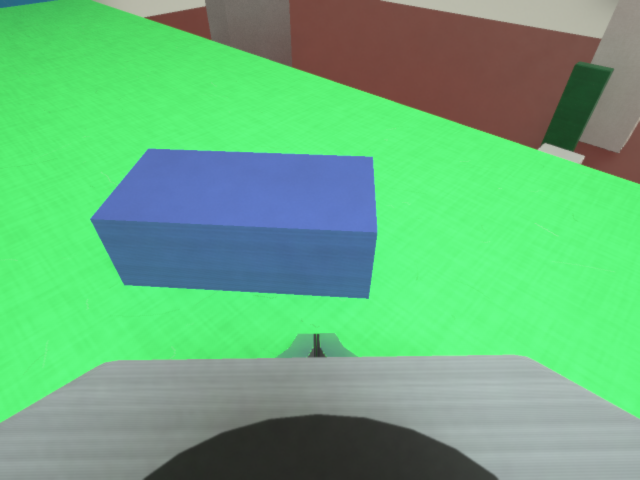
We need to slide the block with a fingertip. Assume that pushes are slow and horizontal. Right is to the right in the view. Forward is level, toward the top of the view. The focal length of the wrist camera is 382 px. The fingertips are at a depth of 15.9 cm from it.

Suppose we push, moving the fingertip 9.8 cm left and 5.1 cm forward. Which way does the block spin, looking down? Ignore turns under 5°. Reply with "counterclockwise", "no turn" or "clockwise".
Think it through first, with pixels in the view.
The push goes from (316, 348) to (126, 260).
In the view, it goes mostly left.
The center of mass is at (251, 219). Projected to the push's height, it's at (254, 237).
The push's line passes below the center of mass.
Pushing left, below the center of mass, turns it clockwise.
Answer: clockwise

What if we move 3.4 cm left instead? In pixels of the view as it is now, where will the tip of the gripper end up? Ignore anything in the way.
(234, 348)

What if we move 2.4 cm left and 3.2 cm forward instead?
(267, 289)
